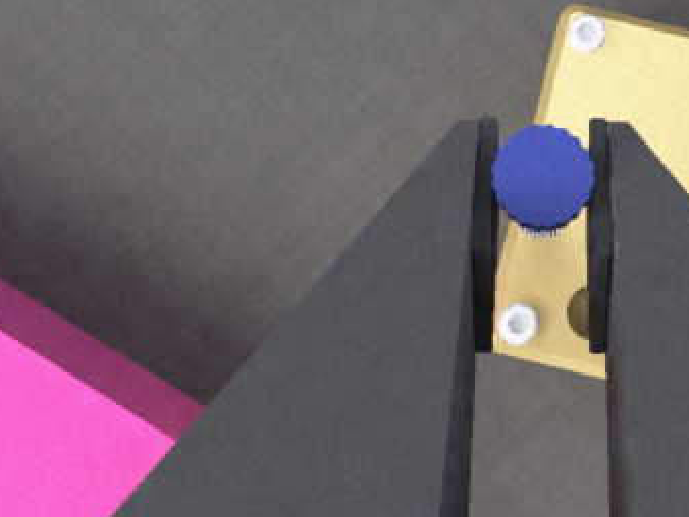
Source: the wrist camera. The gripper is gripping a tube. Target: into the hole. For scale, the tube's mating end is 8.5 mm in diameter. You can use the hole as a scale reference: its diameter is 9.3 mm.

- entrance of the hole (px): (594, 312)
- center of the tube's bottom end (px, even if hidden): (542, 210)
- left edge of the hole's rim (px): (566, 312)
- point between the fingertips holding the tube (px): (543, 167)
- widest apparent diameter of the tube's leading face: 51 px
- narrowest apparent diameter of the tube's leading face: 51 px
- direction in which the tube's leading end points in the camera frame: [-0.02, 0.19, 0.98]

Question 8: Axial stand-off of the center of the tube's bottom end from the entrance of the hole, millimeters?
Can't tell exactly from nearly end-on: about 20 to 43 mm. A side view would help.
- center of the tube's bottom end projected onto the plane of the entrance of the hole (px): (542, 220)
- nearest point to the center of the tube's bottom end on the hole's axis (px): (601, 315)

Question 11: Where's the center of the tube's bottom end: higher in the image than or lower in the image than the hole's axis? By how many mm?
higher, 15 mm

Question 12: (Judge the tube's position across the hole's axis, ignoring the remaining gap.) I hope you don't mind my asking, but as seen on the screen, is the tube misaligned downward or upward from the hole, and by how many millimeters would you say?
Upward, 15 mm

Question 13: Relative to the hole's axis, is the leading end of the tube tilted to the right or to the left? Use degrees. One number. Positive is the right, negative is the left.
0

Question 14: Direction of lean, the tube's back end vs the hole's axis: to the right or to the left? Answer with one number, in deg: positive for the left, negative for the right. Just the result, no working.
0
